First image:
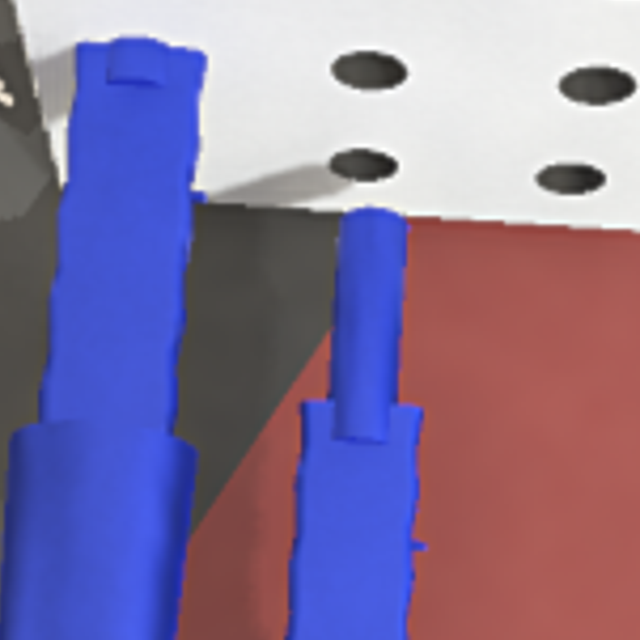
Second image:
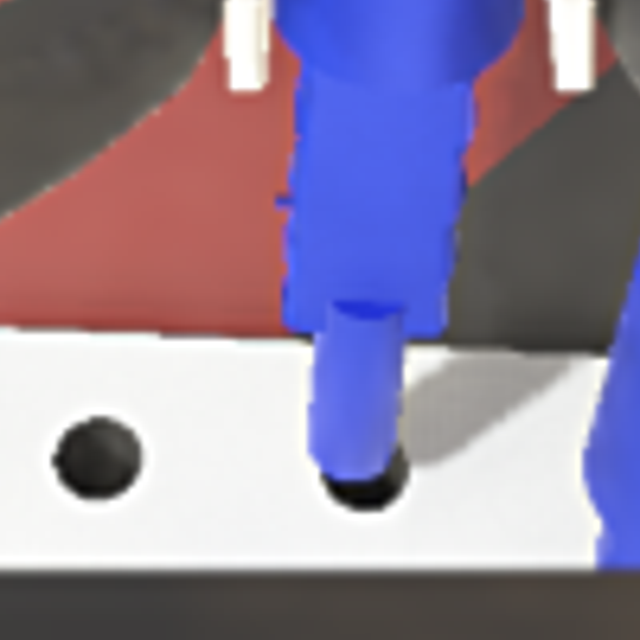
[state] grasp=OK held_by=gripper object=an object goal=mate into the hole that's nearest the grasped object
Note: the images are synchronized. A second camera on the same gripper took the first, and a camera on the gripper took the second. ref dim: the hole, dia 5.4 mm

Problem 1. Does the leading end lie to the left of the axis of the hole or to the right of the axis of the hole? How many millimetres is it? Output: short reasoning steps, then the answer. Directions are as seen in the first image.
Leading end at (373, 221), hole at (363, 165)
Gap along the axis ≈ 4.8 mm
Pushed straight in, it lands at (377, 161)
Its miss has a component of 14.1 px right
Scale that way ≈ 13.3 px/mm
Offset = 14.1 / 13.3 = 1.1 mm
Answer: Right, 1.1 mm
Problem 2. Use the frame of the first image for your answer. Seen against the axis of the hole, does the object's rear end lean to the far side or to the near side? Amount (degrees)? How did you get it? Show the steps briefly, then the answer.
If it were straight, the object would be seen about 65° from end-on
It's seen about 65° from end-on
Its rear end leans 65 - 65 = 0°
Answer: 0 deg
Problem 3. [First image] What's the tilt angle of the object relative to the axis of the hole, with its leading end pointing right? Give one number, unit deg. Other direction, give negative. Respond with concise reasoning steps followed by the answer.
Leading end at (373, 221)
30 mm back along its center line: (348, 611)
If it were straight, that would be at (348, 611)
The difference has a component of 0.0 px left
At about 14.07 px/mm, that's 0.0 / 14.07 = 0.0 mm
Its rear end leans asin(0.0 / 30) = 0° that way
Answer: 0
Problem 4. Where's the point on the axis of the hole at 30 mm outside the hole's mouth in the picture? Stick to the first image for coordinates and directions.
(337, 548)
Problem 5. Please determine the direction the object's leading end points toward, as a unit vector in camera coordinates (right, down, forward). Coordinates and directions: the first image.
[0.07, -0.97, 0.22]
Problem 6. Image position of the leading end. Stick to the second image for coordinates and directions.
(350, 441)
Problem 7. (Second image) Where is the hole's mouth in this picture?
(364, 470)
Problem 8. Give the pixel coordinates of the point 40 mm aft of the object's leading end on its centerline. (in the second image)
(392, 35)
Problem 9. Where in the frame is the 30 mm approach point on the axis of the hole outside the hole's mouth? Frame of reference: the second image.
(395, 190)
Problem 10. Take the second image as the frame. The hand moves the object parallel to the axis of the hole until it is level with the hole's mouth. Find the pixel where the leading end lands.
(346, 481)
